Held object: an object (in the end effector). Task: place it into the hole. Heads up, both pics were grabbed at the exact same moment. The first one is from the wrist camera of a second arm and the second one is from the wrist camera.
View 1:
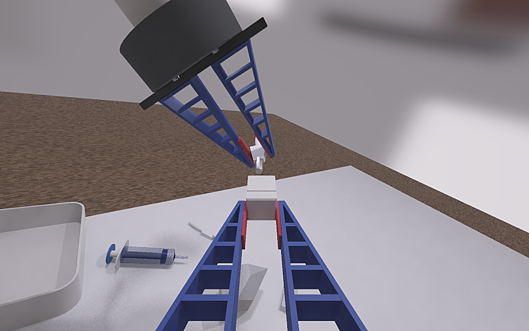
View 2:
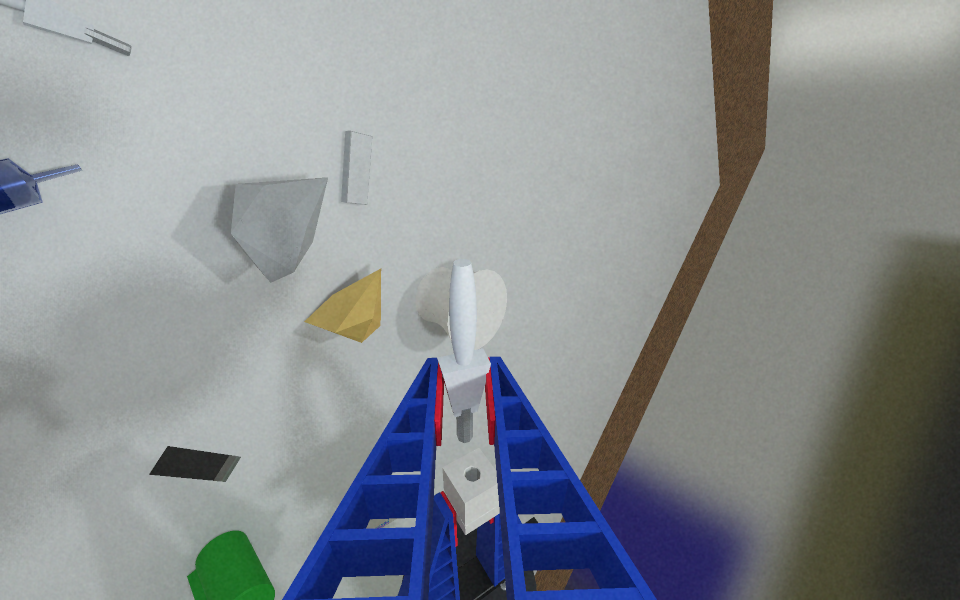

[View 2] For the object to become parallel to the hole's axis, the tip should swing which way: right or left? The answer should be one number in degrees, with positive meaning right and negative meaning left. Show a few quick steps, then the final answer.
Tip at (464, 437)
50 mm back along its center line: (463, 331)
If it were straight, that would be at (463, 331)
The difference has a component of 0.0 px left
At about 3.25 px/mm, that's 0.0 / 3.25 = 0.0 mm
Its back end leans asin(0.0 / 50) = 0° that way
Final answer: 0
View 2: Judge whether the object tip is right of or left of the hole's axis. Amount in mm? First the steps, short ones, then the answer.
Tip at (464, 437), hole at (472, 473)
Gap along the axis ≈ 21.9 mm
Pushed straight in, it lands at (465, 472)
Its miss has a component of 6.9 px left
Scale that way ≈ 2.47 px/mm
Offset = 6.9 / 2.47 = 2.8 mm
Final answer: Left, 2.8 mm
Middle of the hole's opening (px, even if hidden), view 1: (261, 186)
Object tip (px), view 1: (258, 171)
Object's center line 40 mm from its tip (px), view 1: (259, 147)
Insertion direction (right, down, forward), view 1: [0.00, 0.52, -0.85]
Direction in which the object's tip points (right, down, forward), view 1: [0.00, 0.52, -0.85]
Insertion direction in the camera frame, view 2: [0.00, 0.84, 0.54]
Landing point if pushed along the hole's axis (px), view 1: (258, 188)
